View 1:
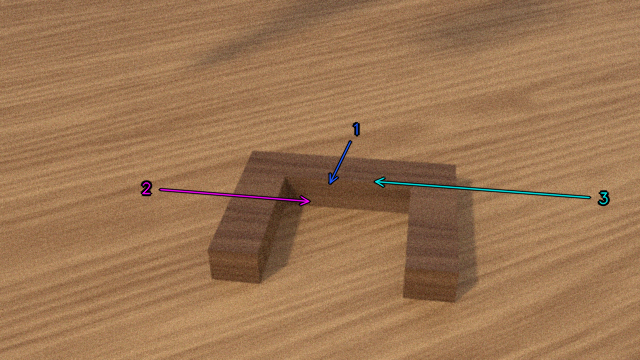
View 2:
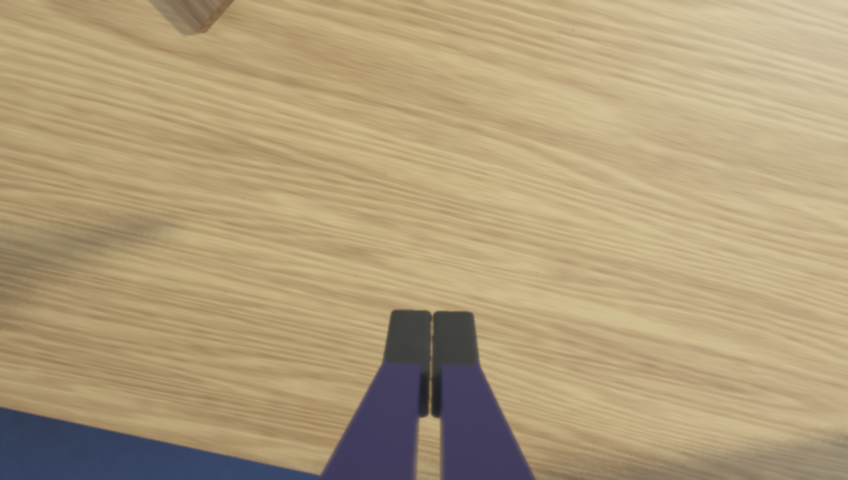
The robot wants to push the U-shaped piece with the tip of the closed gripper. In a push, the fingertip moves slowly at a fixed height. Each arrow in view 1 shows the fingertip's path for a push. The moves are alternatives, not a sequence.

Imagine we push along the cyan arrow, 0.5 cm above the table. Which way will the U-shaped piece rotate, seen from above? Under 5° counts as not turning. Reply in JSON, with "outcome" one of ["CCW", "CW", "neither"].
{"outcome": "CCW"}

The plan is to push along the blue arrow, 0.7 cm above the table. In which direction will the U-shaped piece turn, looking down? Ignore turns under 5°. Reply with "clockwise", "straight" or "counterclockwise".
counterclockwise
